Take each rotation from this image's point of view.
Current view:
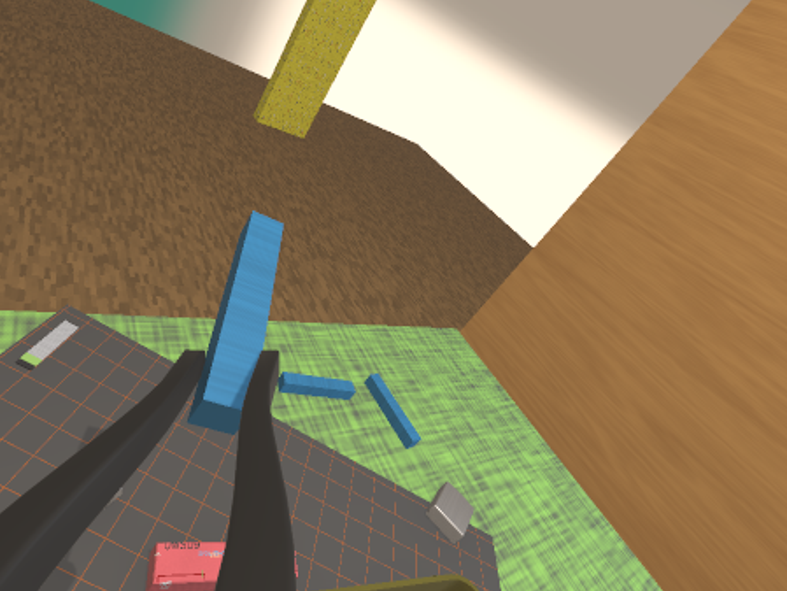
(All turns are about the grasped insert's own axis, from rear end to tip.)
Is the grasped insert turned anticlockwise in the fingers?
no
